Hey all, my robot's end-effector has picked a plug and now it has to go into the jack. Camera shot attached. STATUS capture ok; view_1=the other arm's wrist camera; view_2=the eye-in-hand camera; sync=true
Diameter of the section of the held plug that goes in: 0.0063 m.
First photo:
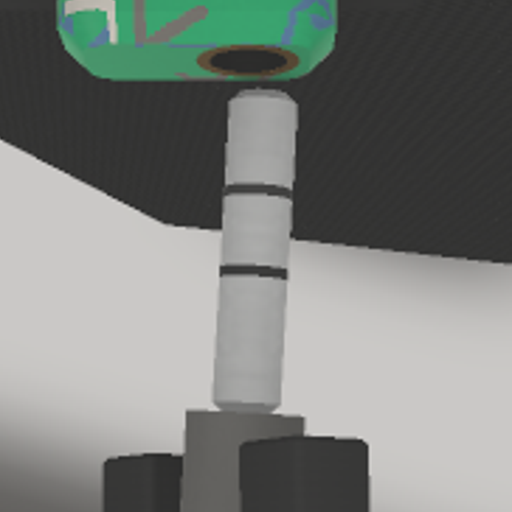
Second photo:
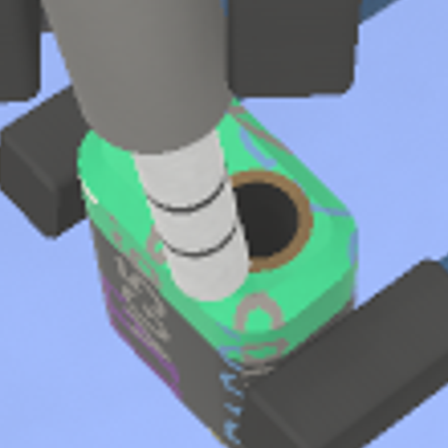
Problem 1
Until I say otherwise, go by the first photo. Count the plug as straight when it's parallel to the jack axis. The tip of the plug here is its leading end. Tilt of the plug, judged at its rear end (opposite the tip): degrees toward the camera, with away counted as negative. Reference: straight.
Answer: -4°
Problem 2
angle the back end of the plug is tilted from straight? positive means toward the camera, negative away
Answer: -4°
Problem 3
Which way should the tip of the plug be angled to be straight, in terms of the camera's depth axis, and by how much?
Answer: Away from the camera, 4°
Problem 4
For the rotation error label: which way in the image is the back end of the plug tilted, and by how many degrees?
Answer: Left, 3°
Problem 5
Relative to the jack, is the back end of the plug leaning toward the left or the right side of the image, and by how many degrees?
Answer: Toward the left side, 3 degrees
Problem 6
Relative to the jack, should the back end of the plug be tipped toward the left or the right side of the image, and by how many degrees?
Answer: Toward the right side, 3 degrees
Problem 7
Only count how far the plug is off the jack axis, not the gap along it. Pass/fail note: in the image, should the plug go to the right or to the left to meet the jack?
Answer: To the left
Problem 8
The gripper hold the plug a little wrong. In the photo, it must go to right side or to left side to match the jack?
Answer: Left side
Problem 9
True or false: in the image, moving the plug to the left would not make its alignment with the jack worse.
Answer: True
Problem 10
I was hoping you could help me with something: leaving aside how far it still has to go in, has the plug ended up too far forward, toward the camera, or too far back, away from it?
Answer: back
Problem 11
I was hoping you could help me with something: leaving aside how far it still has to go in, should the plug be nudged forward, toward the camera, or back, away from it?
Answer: forward
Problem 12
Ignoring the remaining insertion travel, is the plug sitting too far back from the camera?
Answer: Yes.
